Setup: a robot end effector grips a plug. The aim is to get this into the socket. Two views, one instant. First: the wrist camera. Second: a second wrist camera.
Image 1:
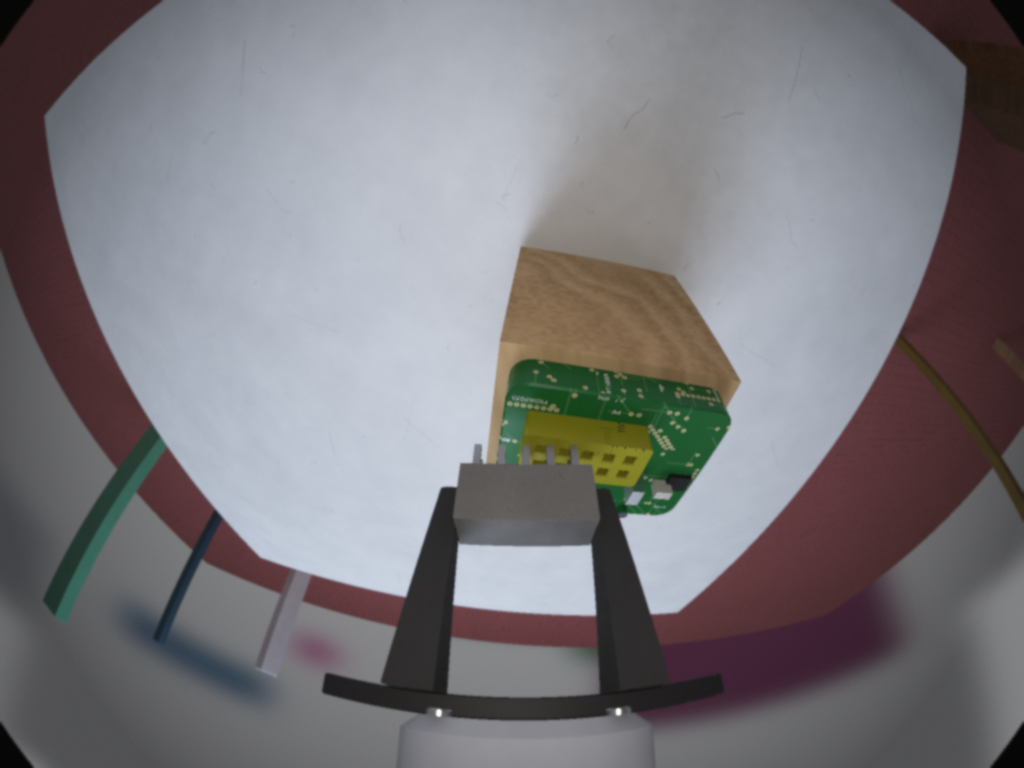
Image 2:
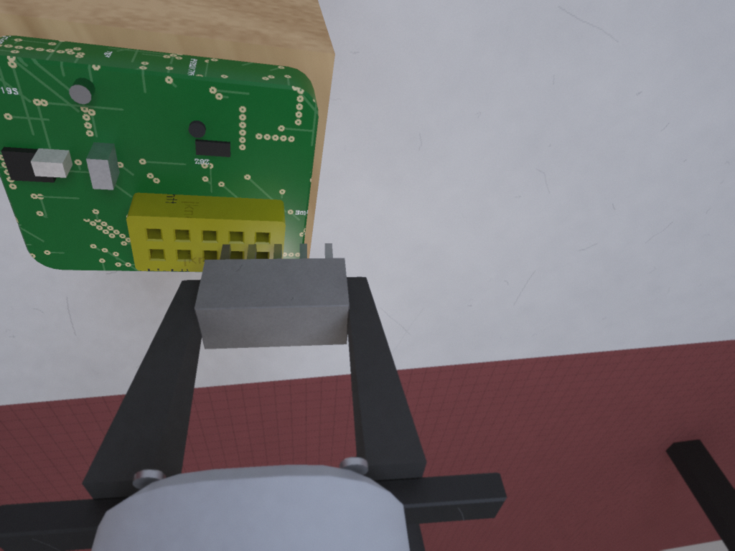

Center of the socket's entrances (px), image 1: x=584, y=463
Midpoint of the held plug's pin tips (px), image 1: x=525, y=454
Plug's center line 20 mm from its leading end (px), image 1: x=525, y=503
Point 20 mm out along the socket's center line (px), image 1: x=586, y=510
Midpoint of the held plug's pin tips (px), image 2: x=278, y=256
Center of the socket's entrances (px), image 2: x=210, y=246
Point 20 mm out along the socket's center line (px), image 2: x=205, y=291
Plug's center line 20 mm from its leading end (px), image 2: x=276, y=300
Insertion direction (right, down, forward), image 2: [-0.16, -0.69, 0.71]
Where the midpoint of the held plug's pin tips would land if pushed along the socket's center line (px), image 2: x=278, y=253
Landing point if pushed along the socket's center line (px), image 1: x=525, y=451

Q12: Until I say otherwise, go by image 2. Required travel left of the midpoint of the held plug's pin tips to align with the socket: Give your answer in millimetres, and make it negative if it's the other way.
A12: +21.4

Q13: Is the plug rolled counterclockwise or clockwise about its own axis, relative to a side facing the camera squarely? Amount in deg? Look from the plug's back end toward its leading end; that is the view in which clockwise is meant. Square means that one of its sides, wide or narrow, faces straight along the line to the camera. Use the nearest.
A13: 6° counterclockwise

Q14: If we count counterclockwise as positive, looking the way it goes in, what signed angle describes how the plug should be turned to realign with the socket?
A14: -6°

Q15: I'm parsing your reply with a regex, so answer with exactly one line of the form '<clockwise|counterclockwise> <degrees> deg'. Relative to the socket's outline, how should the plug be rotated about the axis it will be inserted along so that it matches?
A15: clockwise 6 deg

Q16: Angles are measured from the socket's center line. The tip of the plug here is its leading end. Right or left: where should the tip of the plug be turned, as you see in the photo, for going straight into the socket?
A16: left

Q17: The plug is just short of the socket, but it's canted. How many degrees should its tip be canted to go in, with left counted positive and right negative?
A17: +4°

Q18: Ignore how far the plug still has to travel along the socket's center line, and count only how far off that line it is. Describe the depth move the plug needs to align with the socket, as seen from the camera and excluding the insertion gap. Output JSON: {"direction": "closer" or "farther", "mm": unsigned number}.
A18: {"direction": "closer", "mm": 2.0}

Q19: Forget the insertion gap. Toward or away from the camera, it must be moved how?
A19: Toward the camera

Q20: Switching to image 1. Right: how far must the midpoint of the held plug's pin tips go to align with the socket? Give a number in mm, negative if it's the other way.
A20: +20.6

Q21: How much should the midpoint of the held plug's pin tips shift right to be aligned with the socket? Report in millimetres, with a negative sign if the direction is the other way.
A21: +20.6

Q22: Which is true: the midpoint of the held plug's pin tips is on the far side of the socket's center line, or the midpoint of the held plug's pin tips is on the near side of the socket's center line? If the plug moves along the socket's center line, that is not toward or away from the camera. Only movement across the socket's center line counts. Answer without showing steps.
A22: Near side

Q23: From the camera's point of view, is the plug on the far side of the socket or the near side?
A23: The near side
